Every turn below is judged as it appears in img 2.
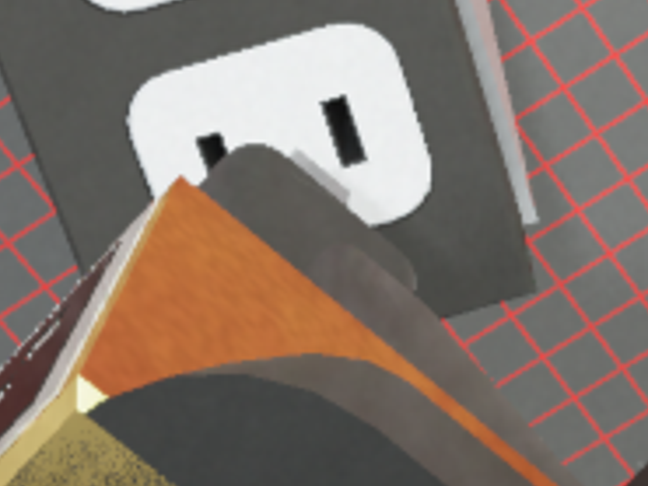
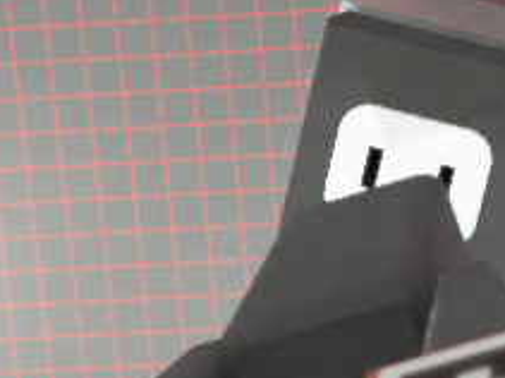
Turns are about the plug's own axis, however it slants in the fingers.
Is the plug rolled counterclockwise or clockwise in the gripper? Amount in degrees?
0.0 deg

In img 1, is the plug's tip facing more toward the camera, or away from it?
away
